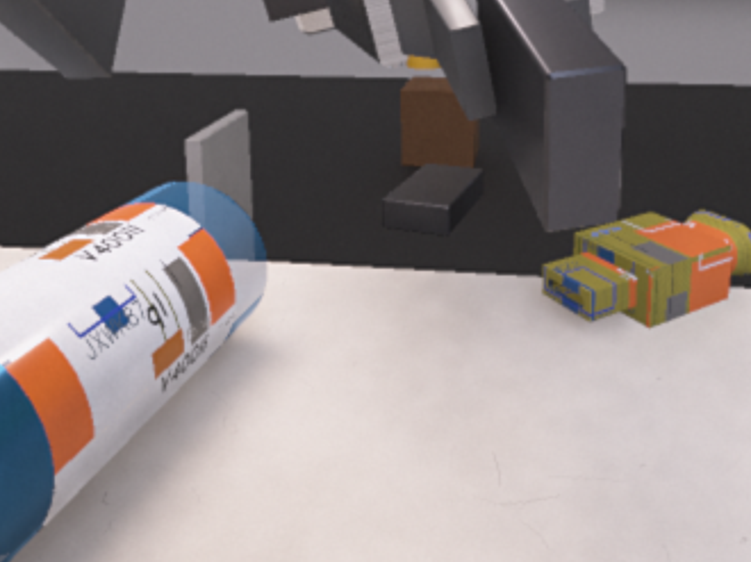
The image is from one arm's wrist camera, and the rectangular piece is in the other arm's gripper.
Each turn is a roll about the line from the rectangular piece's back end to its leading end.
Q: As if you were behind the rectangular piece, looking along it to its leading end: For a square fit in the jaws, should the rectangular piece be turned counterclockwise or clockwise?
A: Clockwise
